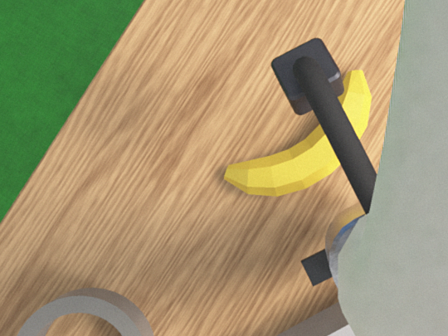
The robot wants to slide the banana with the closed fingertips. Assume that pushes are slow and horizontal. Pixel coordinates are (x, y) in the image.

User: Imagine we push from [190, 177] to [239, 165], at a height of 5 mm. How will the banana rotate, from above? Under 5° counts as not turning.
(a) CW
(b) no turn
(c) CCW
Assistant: b
